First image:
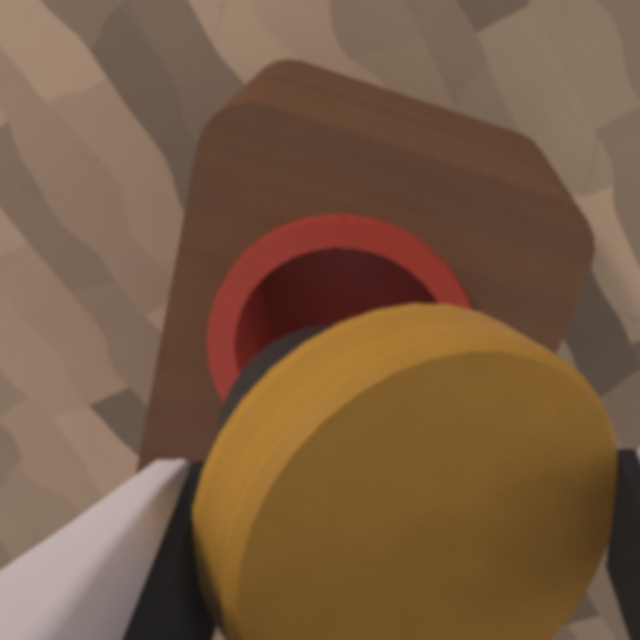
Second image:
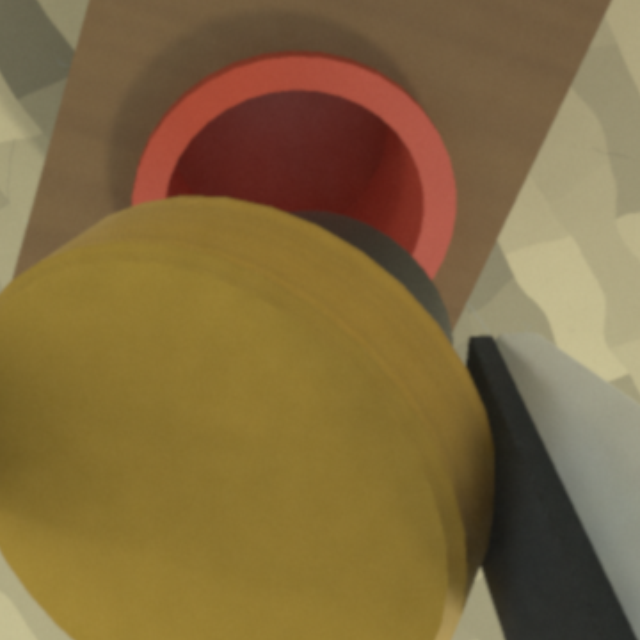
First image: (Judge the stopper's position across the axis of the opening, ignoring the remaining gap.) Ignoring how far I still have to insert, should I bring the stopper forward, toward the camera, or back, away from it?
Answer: I should bring it back.
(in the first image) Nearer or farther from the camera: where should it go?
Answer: farther
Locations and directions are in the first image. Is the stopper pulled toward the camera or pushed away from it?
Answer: pulled
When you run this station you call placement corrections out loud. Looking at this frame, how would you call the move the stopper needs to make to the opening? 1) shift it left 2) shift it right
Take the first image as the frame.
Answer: 2
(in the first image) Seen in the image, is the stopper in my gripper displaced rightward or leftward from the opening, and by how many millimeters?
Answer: Leftward, 1.5 mm
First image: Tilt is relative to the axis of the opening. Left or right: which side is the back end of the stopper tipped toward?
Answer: Right
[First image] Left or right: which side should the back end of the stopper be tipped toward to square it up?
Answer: Left
